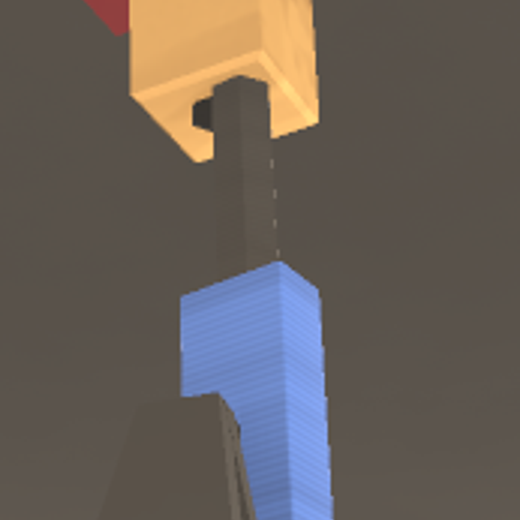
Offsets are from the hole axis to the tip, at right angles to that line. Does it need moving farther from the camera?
Yes.

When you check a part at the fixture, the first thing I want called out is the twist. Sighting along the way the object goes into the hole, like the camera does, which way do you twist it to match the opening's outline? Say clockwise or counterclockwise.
clockwise

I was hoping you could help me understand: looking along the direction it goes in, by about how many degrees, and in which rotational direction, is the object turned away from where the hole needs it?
7° counterclockwise

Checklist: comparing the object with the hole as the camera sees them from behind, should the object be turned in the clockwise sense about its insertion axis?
Yes

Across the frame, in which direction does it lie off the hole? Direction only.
right
